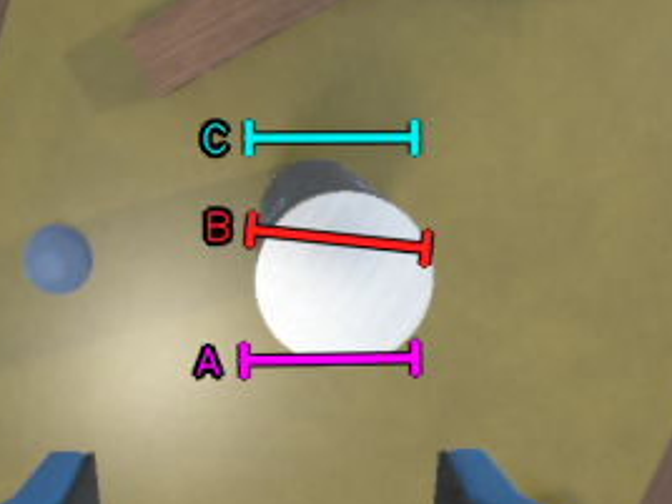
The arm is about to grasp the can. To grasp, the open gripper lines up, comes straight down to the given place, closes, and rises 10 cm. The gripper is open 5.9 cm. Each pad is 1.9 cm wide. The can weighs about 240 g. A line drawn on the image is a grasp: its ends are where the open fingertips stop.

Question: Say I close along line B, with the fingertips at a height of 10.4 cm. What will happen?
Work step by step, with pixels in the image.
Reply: Open fingertips: [250, 229] and [426, 248]
Way in: clear.
The fingers overlap it by 3.0 cm from their tips.
Width at the pads: 5.2 cm
Once gripped, the pads press on it head-on.
Weight: about 240 g
Center of mass: [327, 241], 0.7 cm horizontally from the middle of where it's gripped
The pads can hold that.
Answer: It's held firmly, and lifts cleanly.
